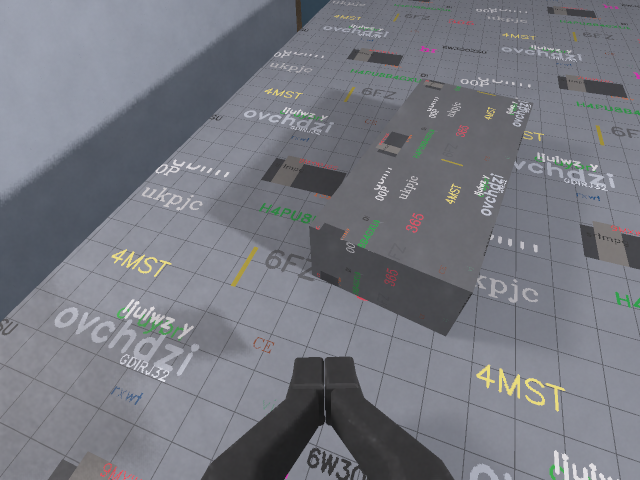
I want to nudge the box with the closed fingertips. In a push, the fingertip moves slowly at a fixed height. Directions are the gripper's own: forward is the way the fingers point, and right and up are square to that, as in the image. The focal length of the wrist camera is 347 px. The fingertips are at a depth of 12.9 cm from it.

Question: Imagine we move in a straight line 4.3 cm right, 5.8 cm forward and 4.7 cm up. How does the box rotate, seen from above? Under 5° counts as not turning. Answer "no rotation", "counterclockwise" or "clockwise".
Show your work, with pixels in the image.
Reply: The push goes from (324, 375) to (406, 224).
In the image, it goes mostly up.
The center of mass is at (432, 181). Projected to the push's height, it's at (436, 166).
The push's line passes through the center of mass.
Pushing up, through the center of mass, slides it with almost no turn.
Answer: no rotation

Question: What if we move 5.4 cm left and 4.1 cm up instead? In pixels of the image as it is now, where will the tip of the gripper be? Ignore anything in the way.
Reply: (167, 270)

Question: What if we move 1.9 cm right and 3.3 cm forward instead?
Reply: (364, 333)

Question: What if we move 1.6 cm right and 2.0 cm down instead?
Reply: (367, 421)

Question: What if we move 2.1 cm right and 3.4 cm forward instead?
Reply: (367, 333)

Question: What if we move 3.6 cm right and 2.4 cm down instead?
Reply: (419, 431)
